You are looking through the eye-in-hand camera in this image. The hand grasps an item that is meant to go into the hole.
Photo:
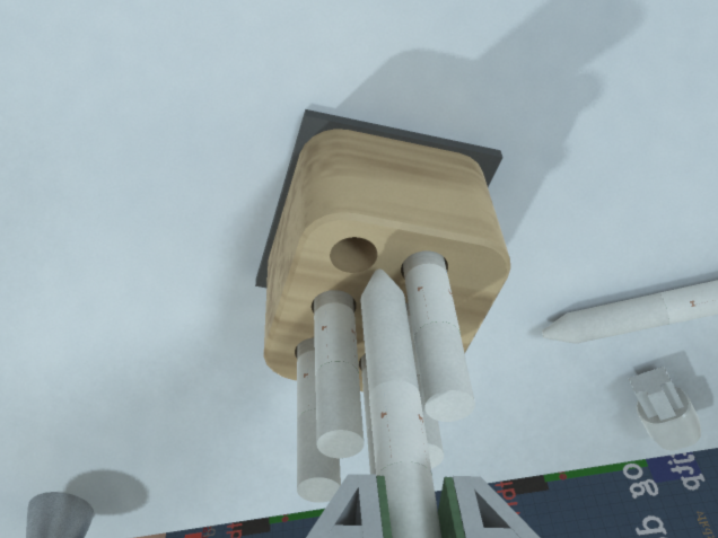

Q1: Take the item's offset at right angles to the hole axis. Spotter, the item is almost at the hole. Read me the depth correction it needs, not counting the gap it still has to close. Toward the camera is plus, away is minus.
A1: +3.7 mm
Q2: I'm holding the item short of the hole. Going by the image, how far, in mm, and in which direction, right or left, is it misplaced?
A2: 5.4 mm, right
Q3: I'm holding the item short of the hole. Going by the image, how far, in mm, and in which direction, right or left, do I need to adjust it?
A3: 5.4 mm, left
